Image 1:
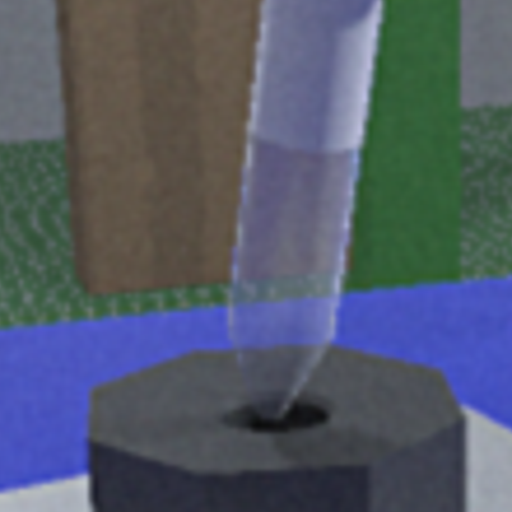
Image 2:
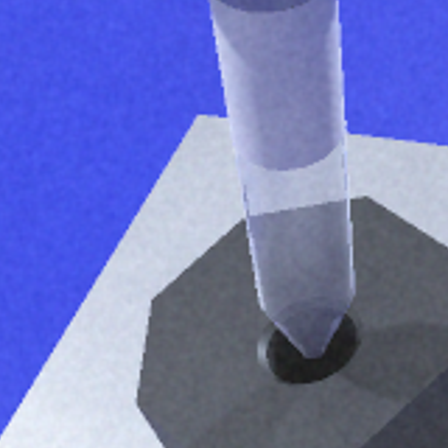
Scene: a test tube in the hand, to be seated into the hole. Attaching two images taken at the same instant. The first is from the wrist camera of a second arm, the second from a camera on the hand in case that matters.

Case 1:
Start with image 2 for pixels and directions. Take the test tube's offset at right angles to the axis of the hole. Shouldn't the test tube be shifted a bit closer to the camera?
No

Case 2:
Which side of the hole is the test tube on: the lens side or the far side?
the lens side

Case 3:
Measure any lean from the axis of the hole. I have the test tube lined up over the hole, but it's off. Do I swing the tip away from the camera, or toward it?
Toward the camera.

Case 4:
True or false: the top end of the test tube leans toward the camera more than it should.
True

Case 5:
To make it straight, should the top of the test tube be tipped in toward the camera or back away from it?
It should be tipped 4 degrees back away from the camera.

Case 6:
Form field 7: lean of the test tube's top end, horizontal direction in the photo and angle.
Right, 11°

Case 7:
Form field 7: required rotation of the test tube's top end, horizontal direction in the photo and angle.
Left, 11°
